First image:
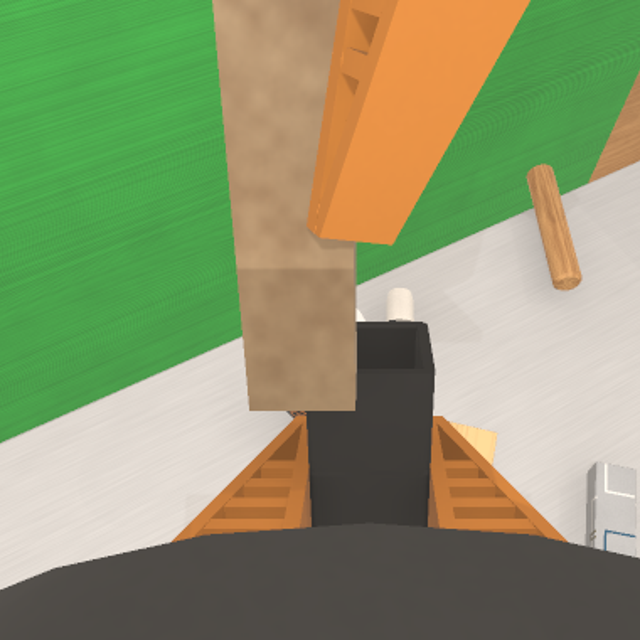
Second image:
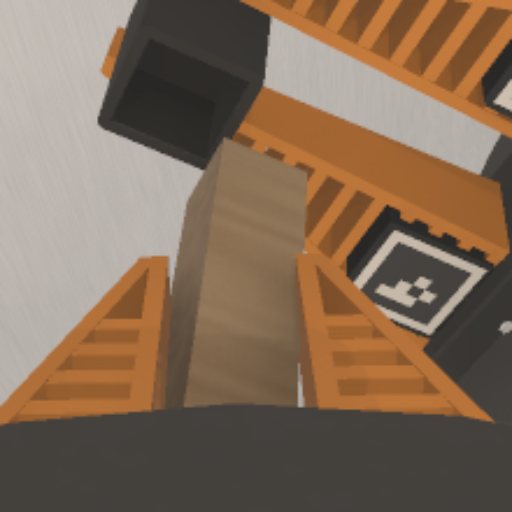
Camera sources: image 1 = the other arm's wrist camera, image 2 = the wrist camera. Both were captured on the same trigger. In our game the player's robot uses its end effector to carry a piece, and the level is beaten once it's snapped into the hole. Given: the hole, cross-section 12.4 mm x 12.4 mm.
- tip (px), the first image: (306, 386)
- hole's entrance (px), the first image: (369, 345)
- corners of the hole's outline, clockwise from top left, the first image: (323, 326), (416, 326), (421, 367), (317, 367)
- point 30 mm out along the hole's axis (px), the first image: (369, 90)
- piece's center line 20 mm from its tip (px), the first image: (297, 207)
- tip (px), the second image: (246, 187)
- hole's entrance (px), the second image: (178, 102)
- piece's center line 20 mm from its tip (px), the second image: (233, 300)
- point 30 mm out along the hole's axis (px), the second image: (141, 276)
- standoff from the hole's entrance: 0.7 mm
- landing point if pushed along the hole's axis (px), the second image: (246, 183)
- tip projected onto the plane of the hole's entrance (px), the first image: (306, 391)
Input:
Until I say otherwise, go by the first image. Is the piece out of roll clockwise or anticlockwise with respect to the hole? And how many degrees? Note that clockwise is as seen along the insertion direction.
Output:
0°
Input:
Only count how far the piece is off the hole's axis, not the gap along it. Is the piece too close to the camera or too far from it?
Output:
Too close
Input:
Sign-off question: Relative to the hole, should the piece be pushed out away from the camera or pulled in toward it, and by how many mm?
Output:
Out away from the camera, 11.9 mm
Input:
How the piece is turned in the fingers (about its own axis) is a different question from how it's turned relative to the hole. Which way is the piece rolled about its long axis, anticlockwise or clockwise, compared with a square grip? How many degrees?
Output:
26° clockwise
